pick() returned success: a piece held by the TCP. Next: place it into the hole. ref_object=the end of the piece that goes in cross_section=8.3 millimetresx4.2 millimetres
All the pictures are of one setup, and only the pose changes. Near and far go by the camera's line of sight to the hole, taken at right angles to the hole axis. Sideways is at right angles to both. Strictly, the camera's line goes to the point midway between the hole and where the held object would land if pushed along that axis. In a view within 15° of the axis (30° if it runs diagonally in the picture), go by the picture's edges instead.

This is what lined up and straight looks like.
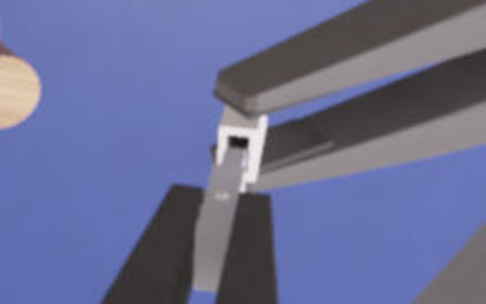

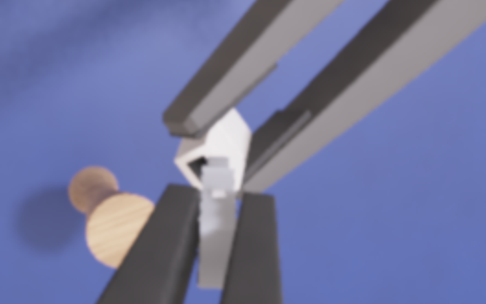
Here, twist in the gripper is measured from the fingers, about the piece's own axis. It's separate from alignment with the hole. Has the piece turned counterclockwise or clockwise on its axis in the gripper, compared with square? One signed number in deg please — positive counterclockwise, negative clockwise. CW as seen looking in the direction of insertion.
0
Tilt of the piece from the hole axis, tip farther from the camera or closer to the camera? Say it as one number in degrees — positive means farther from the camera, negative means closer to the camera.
+7
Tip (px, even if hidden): (217, 174)
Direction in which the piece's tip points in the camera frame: [-0.05, -0.17, 0.98]

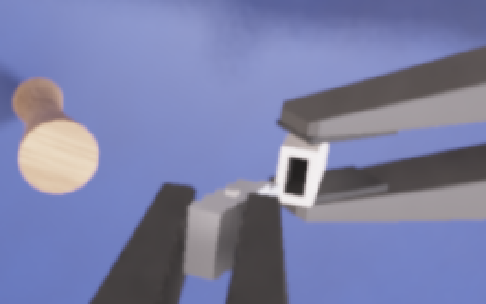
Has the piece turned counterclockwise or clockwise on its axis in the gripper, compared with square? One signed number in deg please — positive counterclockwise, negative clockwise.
-2
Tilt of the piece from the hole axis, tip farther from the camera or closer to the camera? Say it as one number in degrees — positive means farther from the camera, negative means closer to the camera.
+4
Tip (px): (268, 202)
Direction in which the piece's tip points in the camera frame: [0.33, 0.07, 0.94]

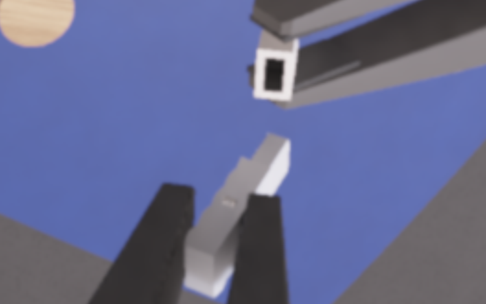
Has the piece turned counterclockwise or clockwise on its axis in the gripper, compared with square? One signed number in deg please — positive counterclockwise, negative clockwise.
+1
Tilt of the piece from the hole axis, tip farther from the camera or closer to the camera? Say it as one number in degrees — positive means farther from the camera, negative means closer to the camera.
-11
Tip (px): (278, 151)
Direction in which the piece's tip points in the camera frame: [0.41, -0.45, 0.79]

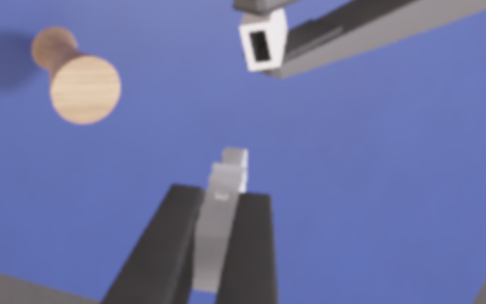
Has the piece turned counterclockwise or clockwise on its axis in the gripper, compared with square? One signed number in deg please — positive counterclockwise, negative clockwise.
0
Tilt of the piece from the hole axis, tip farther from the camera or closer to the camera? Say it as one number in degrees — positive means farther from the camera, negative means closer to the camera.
0
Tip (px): (234, 166)
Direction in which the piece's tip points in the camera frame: [0.08, -0.26, 0.96]

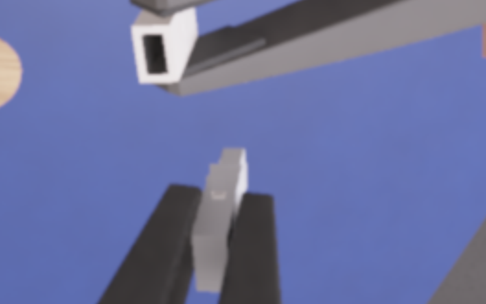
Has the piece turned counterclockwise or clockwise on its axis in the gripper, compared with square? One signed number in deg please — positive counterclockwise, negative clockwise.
+5
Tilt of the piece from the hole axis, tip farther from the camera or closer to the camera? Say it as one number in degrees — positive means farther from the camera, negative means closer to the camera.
0
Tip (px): (234, 166)
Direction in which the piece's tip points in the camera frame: [0.08, -0.26, 0.96]

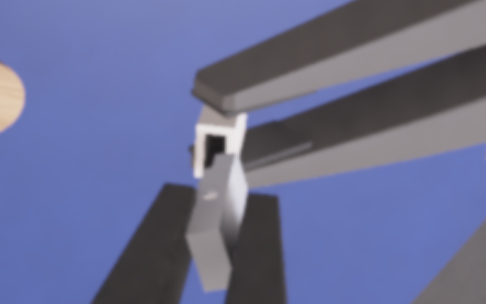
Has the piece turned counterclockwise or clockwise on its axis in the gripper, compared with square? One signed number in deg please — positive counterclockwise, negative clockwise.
+18
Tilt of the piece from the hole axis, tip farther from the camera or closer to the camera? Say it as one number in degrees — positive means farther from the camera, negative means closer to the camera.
+2
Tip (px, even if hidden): (231, 171)
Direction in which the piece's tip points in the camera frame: [0.05, -0.21, 0.98]

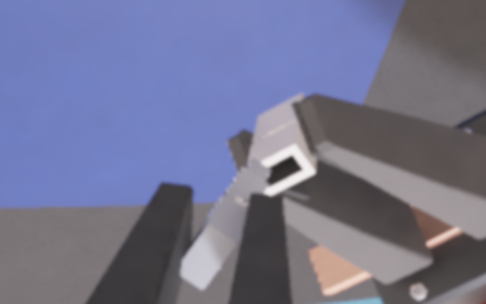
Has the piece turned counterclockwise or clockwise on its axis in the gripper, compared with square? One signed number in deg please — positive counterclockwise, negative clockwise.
-27
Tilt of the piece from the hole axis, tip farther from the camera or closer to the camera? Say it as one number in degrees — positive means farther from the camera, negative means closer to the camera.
+5
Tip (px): (251, 178)
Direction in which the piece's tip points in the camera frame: [0.21, -0.15, 0.97]
